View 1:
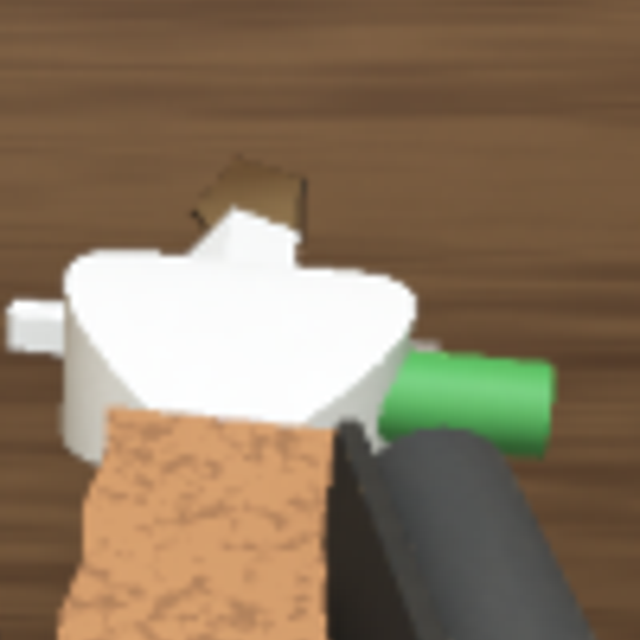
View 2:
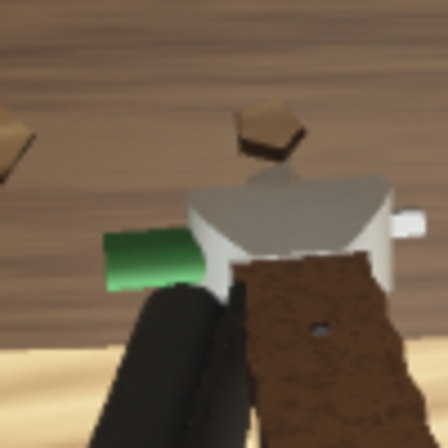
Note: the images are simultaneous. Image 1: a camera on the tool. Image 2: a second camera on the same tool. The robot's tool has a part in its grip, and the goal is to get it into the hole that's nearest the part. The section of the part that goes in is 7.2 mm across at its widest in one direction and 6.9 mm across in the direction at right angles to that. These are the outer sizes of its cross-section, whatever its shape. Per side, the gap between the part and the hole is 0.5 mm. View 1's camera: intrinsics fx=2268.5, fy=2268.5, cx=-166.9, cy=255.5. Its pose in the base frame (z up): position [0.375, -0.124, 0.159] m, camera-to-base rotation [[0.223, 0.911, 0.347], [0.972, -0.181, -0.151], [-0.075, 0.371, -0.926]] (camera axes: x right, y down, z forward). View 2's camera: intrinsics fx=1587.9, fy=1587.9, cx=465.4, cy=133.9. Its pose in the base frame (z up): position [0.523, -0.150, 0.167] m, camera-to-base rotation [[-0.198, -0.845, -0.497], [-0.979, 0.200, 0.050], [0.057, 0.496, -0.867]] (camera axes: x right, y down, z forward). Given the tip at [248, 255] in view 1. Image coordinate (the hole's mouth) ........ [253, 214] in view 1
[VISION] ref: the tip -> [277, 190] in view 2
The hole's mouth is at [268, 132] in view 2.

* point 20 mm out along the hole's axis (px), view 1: [283, 326]
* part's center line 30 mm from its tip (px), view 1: [209, 526]
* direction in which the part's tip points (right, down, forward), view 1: [0.22, -0.51, 0.83]
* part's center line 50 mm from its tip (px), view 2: [339, 419]
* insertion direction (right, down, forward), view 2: [-0.06, -0.50, 0.87]
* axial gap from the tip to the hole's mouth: 10.9 mm
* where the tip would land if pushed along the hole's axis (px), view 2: [281, 141]
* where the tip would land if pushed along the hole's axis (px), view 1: [233, 198]
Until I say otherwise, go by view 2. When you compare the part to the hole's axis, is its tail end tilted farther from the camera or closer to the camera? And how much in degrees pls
closer, 10.3°
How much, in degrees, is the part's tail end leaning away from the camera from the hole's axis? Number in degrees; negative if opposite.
-10.3
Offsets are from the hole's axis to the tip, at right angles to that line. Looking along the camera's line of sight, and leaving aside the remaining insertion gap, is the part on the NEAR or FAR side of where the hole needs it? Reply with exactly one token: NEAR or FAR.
FAR
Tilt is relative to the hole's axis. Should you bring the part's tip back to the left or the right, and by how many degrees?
The right, 7.6°
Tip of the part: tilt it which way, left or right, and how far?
7.6° to the right
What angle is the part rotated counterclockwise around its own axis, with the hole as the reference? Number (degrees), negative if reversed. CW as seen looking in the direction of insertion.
-0.9
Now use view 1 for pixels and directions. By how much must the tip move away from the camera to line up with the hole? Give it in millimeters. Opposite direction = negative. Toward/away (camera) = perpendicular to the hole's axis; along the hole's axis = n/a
1.6
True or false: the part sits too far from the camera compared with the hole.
False
